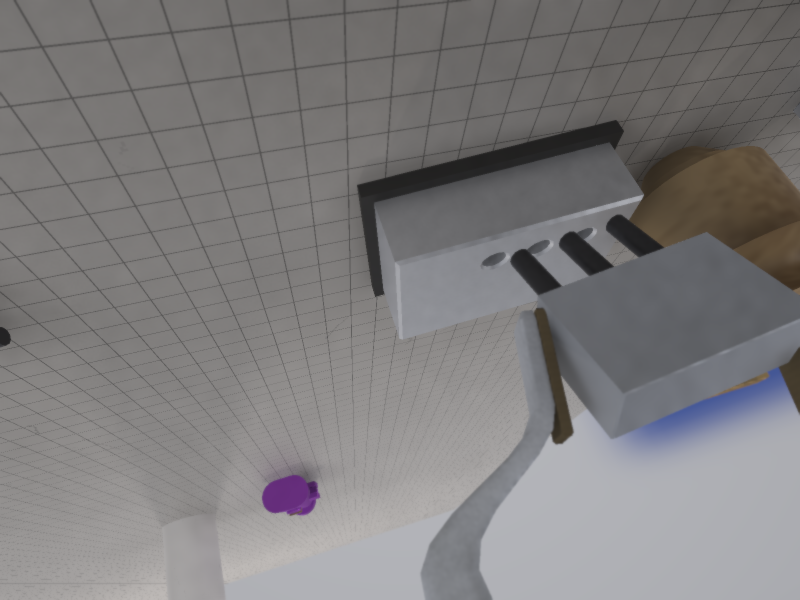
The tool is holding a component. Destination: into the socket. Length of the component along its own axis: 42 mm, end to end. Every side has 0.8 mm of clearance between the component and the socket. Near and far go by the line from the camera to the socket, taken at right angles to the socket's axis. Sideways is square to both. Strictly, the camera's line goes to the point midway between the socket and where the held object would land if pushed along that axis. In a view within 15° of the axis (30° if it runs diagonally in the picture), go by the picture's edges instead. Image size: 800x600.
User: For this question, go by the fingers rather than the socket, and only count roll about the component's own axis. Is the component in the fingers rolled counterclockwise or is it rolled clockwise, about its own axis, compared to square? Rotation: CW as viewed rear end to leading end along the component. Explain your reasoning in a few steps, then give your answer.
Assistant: Across its leading end, its midline runs from (511, 261) to (623, 220)
Square in the fingers, that would run from (511, 256) to (622, 225)
So it's rolled about 5° counterclockwise
Answer: Counterclockwise
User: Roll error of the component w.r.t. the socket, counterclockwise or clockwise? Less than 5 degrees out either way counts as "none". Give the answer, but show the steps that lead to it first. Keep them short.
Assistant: Across its leading end, its midline runs from (511, 261) to (623, 220)
Matched to the socket, that would run from (511, 260) to (623, 221)
So it's rolled about 1° counterclockwise
Answer: none
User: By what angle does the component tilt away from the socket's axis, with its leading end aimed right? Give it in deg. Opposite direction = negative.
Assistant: -13
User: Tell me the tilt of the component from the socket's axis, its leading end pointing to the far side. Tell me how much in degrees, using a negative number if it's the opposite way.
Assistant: 16
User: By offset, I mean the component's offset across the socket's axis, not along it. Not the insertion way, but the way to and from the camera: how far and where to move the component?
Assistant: 13.6 mm farther from the camera
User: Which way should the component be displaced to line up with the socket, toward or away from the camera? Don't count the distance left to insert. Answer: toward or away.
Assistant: away
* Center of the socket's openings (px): (539, 249)
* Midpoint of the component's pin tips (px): (568, 240)
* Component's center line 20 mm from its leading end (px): (627, 295)
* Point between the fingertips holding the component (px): (651, 306)
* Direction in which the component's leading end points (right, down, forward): [-0.34, -0.62, 0.71]
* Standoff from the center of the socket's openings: 7.9 mm
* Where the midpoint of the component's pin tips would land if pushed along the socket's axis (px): (553, 213)
